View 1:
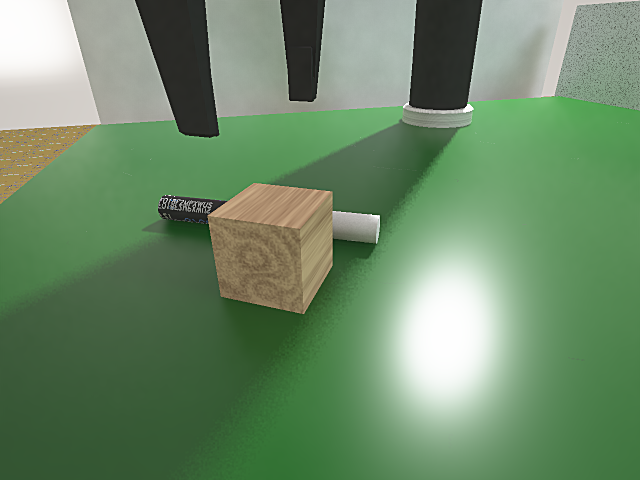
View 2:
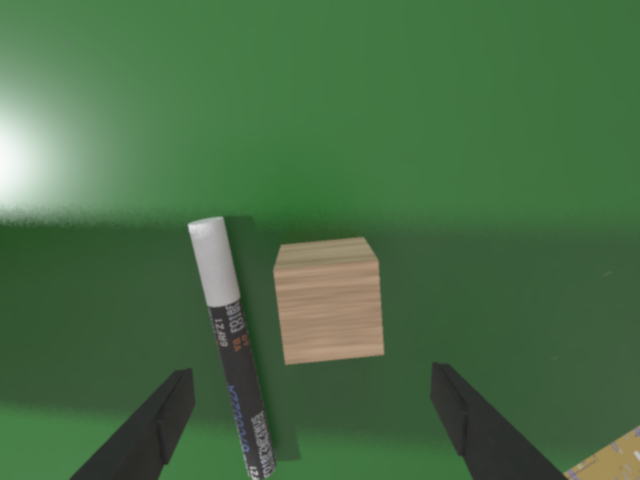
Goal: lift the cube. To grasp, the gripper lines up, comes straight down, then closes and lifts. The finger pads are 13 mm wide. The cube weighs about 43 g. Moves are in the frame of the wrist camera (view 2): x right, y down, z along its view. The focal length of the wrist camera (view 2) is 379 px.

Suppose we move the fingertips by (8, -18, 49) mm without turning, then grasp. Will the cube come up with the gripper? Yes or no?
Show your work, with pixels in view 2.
Open fingertips: (249, 302) and (417, 299)
Their height above the table: 26 mm
Way in: clear.
The fingers overlap it by 16 mm from their tips.
Width at the pads: 41 mm
Once gripped, the pads press on it head-on.
Weight: about 43 g
Center of mass: (327, 295), 1 mm horizontally from the middle of where it's gripped
The pads can hold that.
Answer: Yes
